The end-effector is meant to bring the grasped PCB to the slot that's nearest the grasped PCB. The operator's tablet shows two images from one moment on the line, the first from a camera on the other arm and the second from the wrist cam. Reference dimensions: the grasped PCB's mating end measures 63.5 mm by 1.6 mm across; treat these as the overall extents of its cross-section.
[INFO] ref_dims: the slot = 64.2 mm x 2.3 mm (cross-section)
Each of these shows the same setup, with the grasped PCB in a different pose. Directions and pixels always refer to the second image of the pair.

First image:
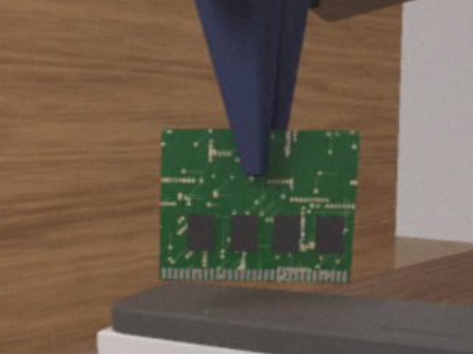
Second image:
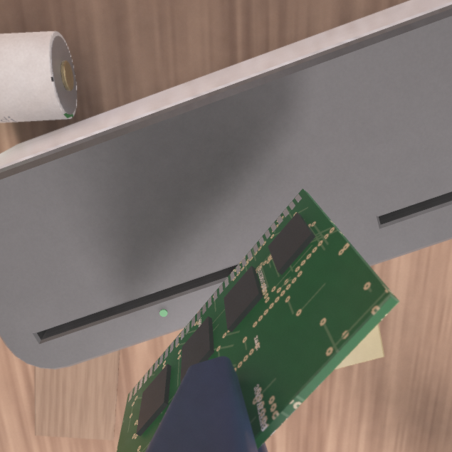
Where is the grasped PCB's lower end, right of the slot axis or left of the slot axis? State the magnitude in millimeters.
13 mm right

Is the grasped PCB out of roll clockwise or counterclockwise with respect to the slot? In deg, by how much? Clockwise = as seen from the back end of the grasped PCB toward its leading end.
32 degrees counterclockwise

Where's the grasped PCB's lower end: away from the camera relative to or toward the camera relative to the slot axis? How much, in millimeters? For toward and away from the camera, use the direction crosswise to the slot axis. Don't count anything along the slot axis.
7 mm toward

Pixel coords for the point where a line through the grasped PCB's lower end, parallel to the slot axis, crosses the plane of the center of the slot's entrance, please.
[212, 276]

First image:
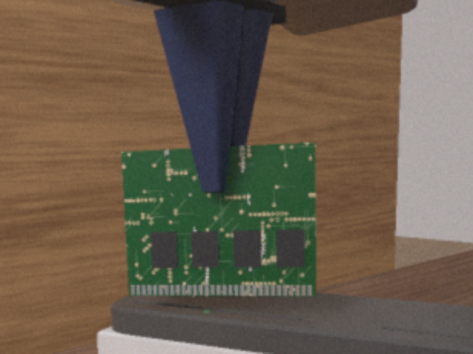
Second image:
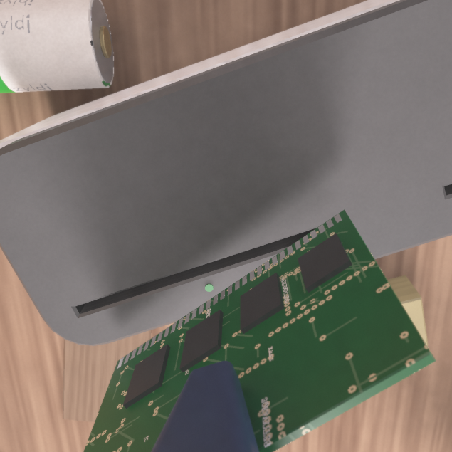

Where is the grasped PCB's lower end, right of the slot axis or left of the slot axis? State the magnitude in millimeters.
6 mm right

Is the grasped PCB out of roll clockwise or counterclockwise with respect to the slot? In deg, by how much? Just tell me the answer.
18 degrees counterclockwise

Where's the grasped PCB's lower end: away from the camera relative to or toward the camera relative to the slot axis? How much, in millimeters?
2 mm away

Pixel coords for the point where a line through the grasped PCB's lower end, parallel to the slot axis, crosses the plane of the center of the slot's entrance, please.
[226, 279]
